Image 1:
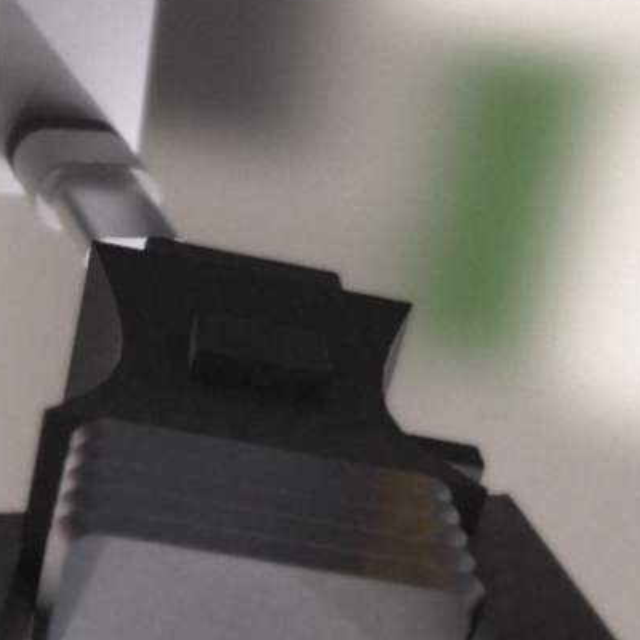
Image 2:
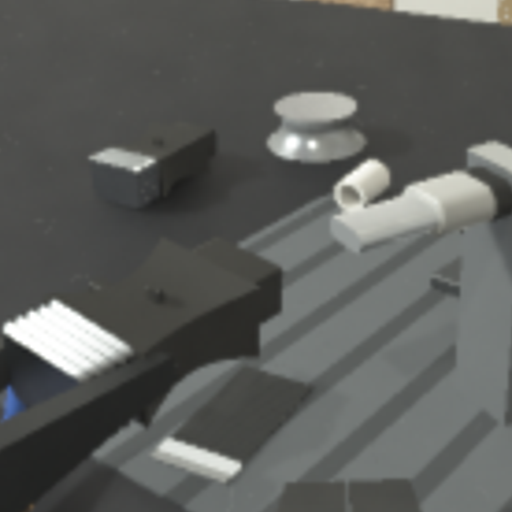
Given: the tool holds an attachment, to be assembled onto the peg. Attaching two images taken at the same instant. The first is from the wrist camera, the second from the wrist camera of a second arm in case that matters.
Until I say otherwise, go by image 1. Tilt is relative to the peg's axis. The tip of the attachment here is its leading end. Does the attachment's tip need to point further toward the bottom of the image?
No
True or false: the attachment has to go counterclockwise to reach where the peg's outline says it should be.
True.
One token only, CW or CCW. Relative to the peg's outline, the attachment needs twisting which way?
CCW
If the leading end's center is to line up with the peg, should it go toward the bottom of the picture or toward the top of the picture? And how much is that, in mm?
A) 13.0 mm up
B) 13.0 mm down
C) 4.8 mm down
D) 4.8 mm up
C
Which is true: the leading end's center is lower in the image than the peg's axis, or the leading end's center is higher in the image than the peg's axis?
Higher
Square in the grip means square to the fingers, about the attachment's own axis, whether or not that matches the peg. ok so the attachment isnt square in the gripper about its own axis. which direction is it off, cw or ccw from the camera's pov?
cw
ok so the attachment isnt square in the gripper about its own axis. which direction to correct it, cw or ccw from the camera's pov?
ccw
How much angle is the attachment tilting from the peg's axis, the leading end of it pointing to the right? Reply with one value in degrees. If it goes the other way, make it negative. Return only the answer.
18
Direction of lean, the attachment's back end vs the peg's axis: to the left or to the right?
Left
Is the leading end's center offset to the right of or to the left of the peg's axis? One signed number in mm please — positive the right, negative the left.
4.3
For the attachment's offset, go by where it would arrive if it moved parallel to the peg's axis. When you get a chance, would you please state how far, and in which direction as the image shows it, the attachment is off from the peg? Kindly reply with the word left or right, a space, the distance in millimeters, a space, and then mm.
right 4.3 mm
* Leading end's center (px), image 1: [232, 307]
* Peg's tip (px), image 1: [141, 260]
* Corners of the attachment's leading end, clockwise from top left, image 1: [146, 233], [342, 271], [314, 377], [124, 342]
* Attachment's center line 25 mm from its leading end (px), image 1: [235, 402]
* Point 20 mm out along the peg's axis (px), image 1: [180, 319]
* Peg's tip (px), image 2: [344, 234]
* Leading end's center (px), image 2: [250, 274]
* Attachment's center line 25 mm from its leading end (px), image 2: [182, 312]
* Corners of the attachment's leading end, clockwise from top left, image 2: [218, 235], [283, 267], [283, 313], [219, 280]
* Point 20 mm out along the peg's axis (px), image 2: [282, 253]
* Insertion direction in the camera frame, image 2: [0.84, -0.27, 0.48]
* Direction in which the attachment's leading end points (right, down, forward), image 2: [0.62, -0.39, 0.68]
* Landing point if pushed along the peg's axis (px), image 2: [338, 247]
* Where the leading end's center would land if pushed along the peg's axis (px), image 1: [168, 226]
